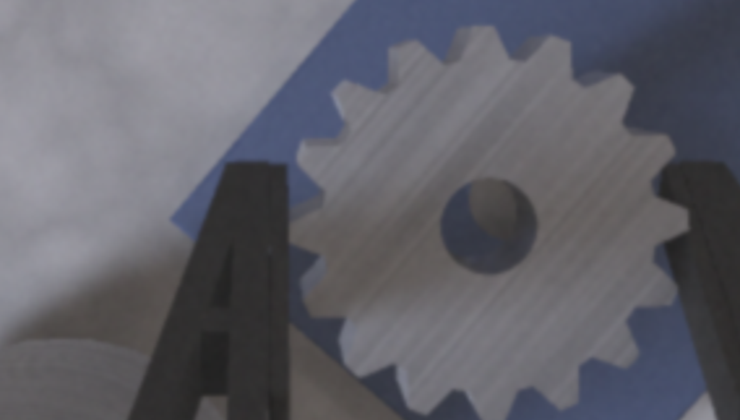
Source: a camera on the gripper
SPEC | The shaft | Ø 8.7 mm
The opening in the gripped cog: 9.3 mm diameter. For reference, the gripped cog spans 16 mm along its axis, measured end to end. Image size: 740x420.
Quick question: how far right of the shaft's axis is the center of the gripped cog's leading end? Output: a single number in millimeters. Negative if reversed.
-4.2
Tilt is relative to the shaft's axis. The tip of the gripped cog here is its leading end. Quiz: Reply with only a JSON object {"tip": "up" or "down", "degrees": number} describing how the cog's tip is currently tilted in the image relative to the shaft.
{"tip": "down", "degrees": 1.9}
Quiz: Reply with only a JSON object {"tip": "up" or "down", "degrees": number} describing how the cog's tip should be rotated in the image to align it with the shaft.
{"tip": "up", "degrees": 1.9}
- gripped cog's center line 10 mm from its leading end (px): (482, 221)
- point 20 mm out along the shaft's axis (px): (520, 222)
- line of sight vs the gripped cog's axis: 7.9 degrees
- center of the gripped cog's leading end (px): (471, 212)
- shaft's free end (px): (511, 198)
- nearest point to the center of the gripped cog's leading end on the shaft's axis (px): (511, 200)
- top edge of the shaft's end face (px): (511, 157)
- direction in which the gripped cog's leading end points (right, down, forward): [0.00, -0.07, 1.00]
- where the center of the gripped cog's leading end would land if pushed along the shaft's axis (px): (471, 210)
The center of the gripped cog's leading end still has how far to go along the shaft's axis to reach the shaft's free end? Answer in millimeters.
Hard to tell when looking along the axis: roughly 0 to 19 mm. A look from the side would settle it.
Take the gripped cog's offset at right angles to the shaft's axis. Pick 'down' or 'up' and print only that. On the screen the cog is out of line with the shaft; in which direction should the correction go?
up
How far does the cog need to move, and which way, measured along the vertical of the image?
1.2 mm toward the top
